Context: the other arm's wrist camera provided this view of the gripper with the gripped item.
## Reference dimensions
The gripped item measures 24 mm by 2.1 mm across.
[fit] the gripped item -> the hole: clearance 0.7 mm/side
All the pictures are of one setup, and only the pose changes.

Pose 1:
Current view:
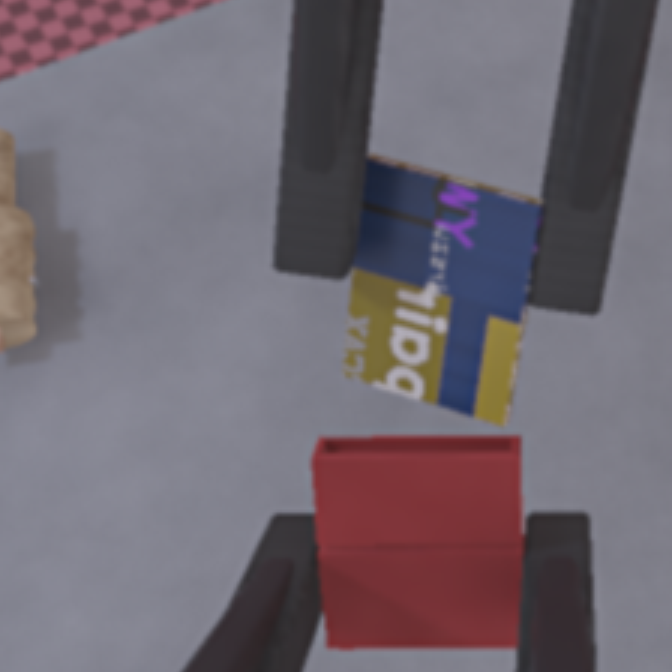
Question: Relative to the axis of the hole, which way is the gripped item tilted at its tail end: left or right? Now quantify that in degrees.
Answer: right, 9°
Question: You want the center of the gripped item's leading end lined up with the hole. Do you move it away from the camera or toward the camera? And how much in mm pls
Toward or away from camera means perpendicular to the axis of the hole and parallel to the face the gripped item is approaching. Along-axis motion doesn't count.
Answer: toward, 1.6 mm
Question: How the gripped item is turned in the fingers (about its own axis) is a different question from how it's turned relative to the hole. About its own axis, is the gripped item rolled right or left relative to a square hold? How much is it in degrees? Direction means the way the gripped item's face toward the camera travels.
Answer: left, 19°
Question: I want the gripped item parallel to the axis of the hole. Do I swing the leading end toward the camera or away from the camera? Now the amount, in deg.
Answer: toward, 4°
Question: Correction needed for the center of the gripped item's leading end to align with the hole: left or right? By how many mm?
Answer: left, 1.3 mm
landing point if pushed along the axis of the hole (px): (426, 438)
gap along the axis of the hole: 6.1 mm

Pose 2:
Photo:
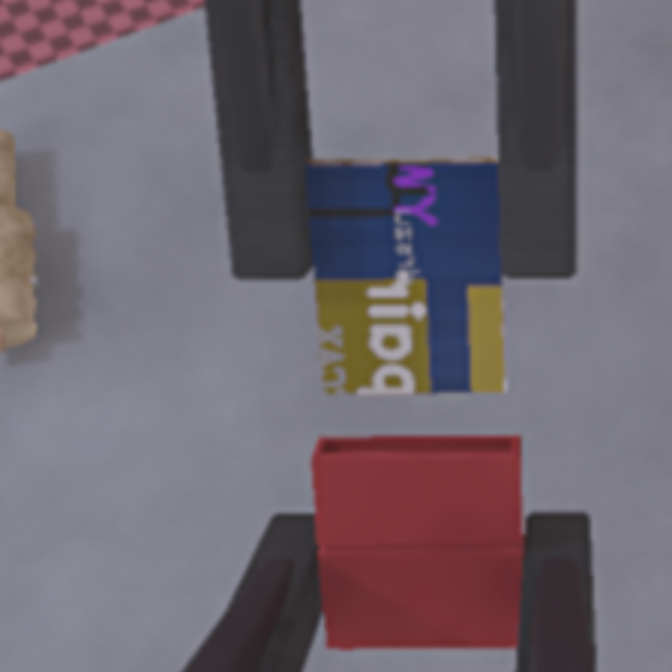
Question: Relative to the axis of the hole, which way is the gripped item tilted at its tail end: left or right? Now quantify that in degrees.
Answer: 0°
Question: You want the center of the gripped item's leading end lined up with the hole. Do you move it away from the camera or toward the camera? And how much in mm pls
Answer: 0.0 mm
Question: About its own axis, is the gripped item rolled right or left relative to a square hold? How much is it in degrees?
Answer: 0°
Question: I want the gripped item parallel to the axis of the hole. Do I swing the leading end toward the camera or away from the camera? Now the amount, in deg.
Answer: 0°
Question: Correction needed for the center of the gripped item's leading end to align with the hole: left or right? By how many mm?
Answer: 0.0 mm
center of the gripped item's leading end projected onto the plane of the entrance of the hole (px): (417, 445)
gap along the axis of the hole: 8.2 mm

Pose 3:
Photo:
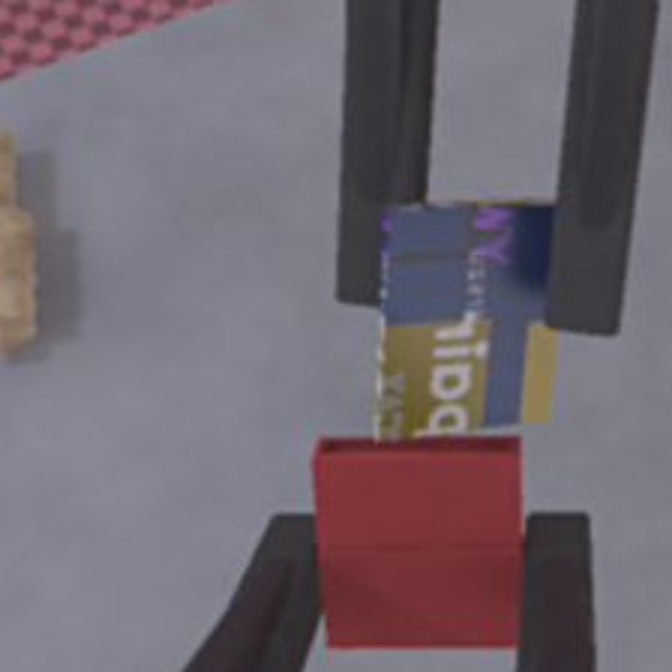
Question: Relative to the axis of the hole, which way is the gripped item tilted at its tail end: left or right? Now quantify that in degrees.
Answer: right, 6°
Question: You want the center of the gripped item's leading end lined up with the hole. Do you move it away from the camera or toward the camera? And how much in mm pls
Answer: away, 1.3 mm
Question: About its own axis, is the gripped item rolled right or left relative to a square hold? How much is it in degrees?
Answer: right, 28°
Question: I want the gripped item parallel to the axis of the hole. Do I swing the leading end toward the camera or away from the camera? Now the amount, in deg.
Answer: toward, 1°
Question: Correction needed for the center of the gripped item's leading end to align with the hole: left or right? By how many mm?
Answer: left, 6.2 mm
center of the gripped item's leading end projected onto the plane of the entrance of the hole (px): (463, 447)
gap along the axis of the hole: 3.0 mm

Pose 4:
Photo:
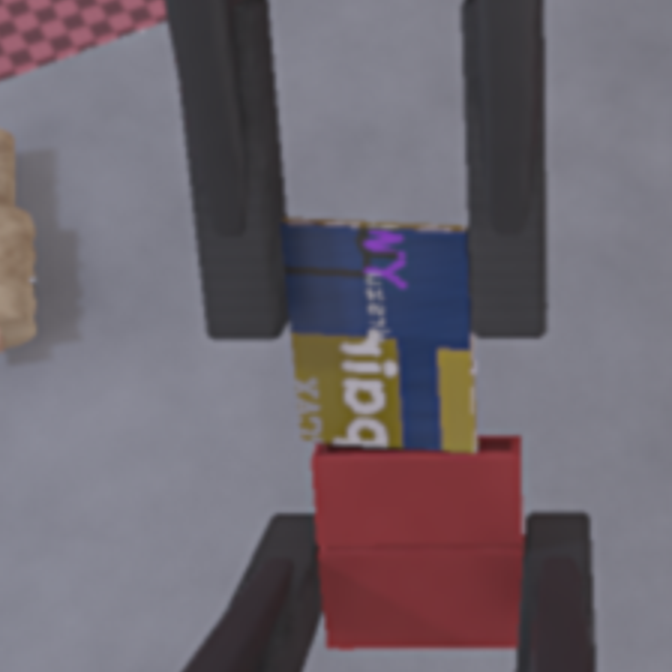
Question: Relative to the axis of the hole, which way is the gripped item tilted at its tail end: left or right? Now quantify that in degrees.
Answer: 0°
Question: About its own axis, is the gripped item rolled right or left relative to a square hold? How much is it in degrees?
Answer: left, 8°
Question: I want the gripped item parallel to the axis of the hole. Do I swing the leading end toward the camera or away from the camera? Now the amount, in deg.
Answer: toward, 2°
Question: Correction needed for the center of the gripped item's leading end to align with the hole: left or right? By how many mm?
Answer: right, 3.8 mm
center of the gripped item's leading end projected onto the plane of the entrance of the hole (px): (389, 445)
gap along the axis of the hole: 0.2 mm
